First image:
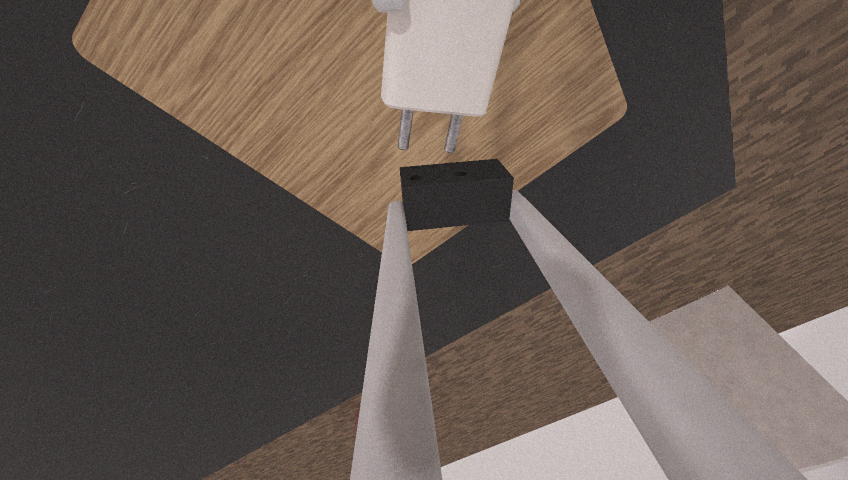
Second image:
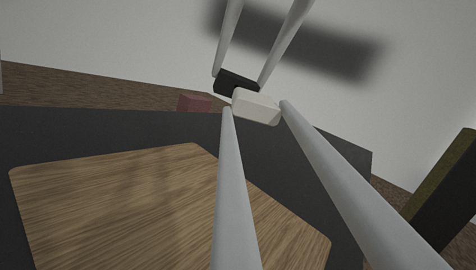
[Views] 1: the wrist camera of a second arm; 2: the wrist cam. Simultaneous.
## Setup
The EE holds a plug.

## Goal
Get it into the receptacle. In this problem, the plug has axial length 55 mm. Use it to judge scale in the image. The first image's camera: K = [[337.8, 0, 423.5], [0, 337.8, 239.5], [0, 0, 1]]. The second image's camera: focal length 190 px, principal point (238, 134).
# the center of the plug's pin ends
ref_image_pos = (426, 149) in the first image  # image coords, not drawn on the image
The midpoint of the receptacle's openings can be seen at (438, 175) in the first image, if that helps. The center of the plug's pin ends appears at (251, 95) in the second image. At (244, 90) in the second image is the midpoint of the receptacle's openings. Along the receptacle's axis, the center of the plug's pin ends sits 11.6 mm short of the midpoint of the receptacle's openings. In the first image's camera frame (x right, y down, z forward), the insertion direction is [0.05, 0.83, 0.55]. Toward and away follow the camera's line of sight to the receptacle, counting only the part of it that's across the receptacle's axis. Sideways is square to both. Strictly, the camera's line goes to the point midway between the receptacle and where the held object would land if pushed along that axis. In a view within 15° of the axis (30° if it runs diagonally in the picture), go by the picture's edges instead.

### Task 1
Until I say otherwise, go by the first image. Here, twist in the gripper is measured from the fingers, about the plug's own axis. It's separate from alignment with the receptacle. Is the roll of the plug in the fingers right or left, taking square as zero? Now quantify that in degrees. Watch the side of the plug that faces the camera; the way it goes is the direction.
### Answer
22° left
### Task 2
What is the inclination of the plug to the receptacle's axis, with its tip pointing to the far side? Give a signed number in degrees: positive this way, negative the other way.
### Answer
3
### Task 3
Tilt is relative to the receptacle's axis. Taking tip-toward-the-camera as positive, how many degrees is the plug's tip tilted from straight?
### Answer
-3 degrees
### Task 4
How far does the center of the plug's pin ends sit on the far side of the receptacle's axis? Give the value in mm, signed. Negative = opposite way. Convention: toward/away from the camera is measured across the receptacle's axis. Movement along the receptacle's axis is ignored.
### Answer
-1.2
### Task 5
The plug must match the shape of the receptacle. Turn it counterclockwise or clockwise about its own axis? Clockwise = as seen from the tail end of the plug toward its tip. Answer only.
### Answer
clockwise
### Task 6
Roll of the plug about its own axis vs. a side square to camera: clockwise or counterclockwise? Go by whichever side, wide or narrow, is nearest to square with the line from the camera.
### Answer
counterclockwise
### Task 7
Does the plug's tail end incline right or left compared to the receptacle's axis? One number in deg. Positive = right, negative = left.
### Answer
12
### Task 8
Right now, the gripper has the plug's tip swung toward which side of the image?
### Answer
Left
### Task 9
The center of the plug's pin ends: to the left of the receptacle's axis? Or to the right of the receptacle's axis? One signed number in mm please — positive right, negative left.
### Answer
-4.6
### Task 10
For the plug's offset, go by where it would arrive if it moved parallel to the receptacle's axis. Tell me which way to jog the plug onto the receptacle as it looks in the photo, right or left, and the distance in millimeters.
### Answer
Right, 4.6 millimeters
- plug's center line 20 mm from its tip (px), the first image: (435, 97)
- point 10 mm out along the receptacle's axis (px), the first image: (438, 152)
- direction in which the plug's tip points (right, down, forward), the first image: [-0.16, 0.79, 0.59]
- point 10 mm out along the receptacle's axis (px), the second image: (246, 93)
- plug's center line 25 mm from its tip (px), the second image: (253, 101)
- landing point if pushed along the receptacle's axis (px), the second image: (248, 91)
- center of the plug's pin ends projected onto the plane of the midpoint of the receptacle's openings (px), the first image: (427, 177)
